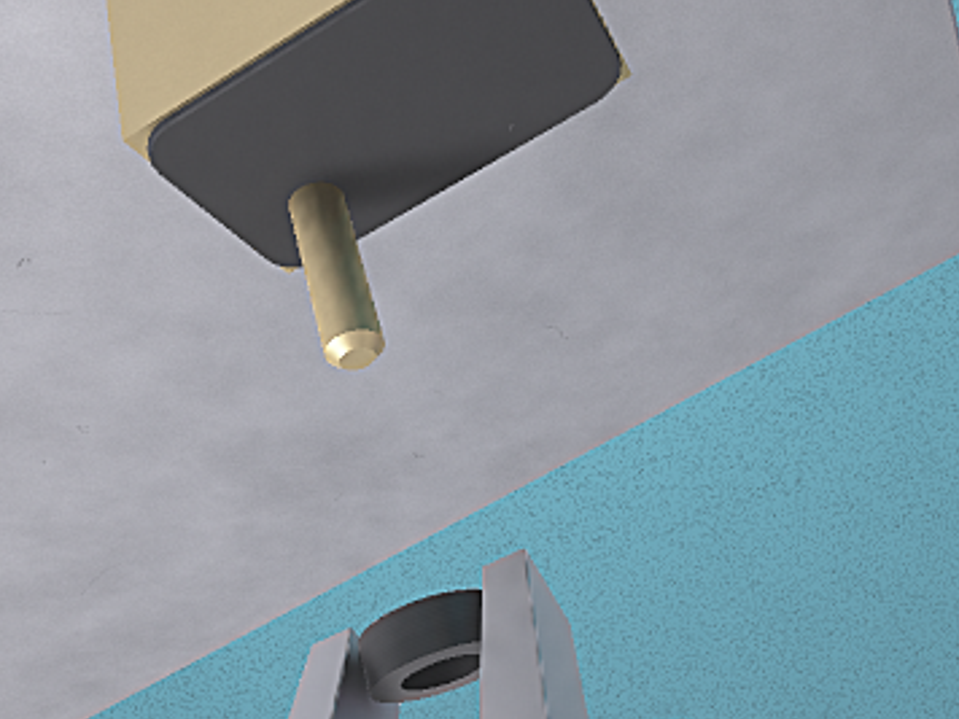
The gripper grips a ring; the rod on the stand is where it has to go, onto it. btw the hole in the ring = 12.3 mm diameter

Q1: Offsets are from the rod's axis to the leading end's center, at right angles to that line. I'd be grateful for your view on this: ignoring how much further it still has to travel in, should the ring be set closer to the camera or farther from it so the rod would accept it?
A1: closer
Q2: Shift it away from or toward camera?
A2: Toward
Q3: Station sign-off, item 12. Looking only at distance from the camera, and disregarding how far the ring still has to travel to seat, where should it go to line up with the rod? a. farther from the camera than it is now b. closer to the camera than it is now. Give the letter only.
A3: b
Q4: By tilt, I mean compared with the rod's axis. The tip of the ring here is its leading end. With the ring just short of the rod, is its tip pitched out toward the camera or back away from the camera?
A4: Out toward the camera
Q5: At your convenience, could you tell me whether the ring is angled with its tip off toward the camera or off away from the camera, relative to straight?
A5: Toward
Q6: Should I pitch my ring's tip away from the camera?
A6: Yes.
